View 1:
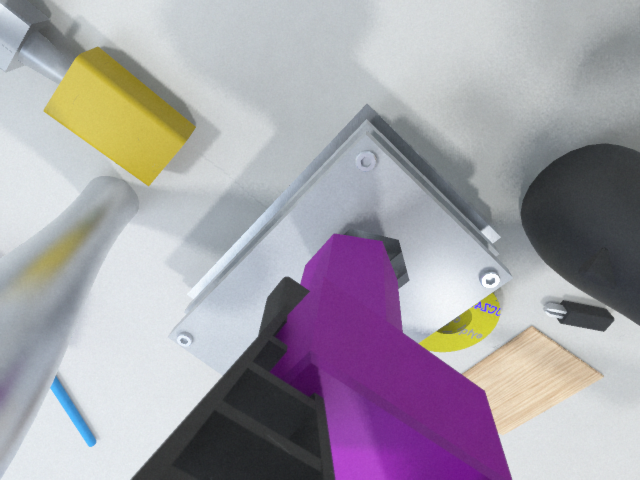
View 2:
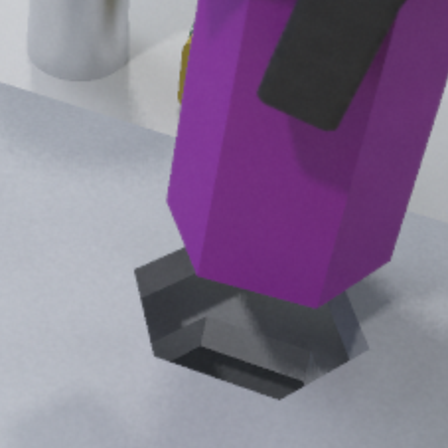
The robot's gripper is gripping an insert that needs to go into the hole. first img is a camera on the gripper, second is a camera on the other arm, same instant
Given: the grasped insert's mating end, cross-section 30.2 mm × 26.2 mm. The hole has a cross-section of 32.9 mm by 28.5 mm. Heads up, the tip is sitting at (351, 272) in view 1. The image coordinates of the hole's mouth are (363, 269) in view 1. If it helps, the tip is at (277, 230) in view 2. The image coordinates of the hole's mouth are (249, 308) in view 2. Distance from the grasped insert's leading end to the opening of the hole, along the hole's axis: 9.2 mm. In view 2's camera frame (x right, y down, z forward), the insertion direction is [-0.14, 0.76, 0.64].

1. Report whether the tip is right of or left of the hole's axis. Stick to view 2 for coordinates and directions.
Right
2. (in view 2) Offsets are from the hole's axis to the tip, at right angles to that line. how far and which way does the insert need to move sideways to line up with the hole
1.2 mm left
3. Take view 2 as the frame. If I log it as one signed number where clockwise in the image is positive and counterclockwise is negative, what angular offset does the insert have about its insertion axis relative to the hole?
-4.9°
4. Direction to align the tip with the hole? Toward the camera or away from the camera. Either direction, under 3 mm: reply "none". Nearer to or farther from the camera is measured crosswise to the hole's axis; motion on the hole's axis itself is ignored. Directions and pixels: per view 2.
Toward
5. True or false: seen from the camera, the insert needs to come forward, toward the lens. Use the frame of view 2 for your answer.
True
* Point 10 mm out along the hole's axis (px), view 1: (363, 285)
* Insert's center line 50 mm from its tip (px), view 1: (341, 393)
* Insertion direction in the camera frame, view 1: [0.11, -0.46, 0.88]
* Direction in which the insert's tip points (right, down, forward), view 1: [0.11, -0.46, 0.88]
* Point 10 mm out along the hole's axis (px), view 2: (263, 250)
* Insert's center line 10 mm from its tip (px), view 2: (291, 168)
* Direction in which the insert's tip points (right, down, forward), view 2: [-0.14, 0.76, 0.64]
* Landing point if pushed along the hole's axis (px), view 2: (264, 283)
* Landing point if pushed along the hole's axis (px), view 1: (352, 258)
